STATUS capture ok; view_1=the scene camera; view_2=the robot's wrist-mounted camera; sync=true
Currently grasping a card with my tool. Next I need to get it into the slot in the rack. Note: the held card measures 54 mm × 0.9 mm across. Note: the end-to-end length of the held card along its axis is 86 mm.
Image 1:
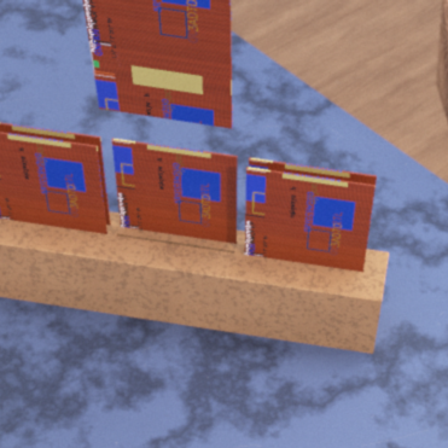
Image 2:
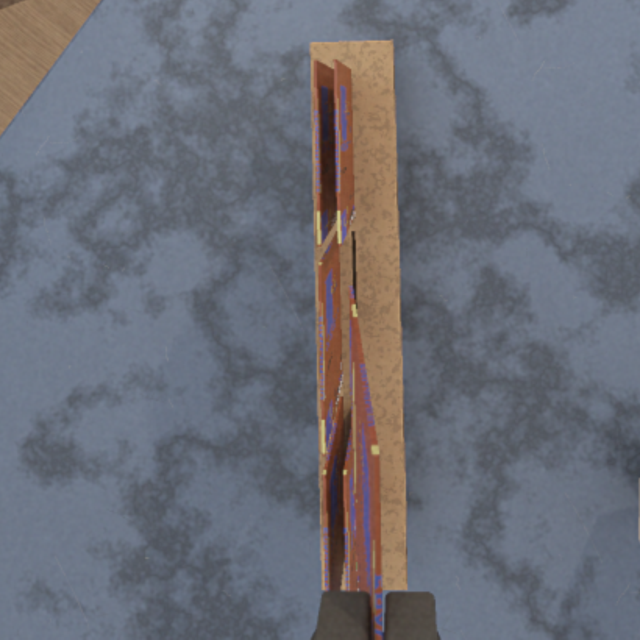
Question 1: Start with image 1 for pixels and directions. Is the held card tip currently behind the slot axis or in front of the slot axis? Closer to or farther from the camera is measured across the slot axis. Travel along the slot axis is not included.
in front

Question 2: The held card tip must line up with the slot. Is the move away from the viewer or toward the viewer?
away

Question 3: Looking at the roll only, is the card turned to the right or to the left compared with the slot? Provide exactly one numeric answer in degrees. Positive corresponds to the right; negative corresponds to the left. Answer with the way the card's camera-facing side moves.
0

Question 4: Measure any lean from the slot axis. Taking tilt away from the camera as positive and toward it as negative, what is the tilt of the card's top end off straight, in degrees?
-7°
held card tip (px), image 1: (165, 118)
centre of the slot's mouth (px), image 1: (175, 243)
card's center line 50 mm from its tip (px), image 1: (157, 19)
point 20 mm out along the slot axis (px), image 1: (174, 211)
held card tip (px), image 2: (352, 396)
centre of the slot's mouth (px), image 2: (355, 307)
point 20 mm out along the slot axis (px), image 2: (350, 324)
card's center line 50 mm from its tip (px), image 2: (363, 511)
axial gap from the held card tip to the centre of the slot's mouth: 76 mm
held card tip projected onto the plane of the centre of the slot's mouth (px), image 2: (368, 307)
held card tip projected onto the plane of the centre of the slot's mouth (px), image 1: (172, 250)

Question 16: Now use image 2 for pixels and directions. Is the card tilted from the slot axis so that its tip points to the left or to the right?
left

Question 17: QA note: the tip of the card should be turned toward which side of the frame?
Right
